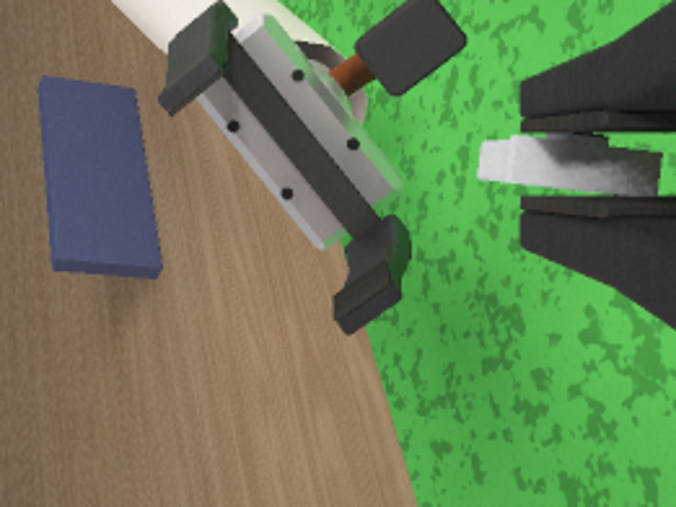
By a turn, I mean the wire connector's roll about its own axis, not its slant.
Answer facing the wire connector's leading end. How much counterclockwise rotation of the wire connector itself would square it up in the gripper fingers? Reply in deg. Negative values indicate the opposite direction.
-7
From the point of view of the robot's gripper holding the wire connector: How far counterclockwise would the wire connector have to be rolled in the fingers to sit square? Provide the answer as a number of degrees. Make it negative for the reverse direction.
7
